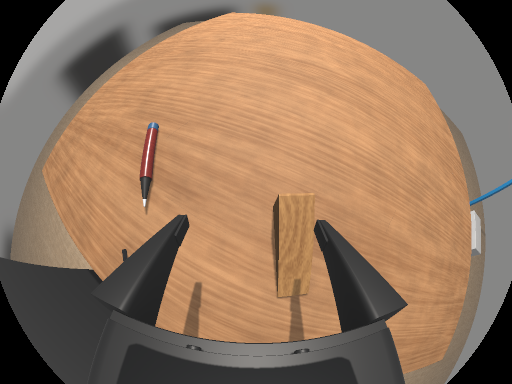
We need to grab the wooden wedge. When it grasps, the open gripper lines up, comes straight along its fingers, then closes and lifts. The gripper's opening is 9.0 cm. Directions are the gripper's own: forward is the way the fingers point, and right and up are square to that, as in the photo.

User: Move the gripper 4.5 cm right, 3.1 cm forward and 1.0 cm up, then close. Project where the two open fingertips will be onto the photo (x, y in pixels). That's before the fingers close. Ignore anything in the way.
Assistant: (253, 189) and (351, 193)

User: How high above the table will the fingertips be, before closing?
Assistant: 5.2 cm

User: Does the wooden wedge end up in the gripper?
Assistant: No.

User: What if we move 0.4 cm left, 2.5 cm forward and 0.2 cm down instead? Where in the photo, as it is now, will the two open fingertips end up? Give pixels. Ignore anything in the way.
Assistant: (193, 202) and (301, 207)

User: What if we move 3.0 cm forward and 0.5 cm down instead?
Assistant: (200, 203) and (304, 207)

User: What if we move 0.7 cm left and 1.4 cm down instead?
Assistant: (184, 233) and (302, 239)

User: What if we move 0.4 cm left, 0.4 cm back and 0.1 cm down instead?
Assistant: (181, 224) and (309, 229)

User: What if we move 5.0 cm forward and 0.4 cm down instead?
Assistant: (206, 190) and (299, 194)

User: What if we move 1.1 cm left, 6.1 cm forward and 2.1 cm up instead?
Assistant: (196, 162) and (289, 165)

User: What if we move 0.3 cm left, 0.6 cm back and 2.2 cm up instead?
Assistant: (176, 197) and (321, 203)

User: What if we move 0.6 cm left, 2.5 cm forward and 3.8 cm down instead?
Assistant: (197, 234) and (291, 238)
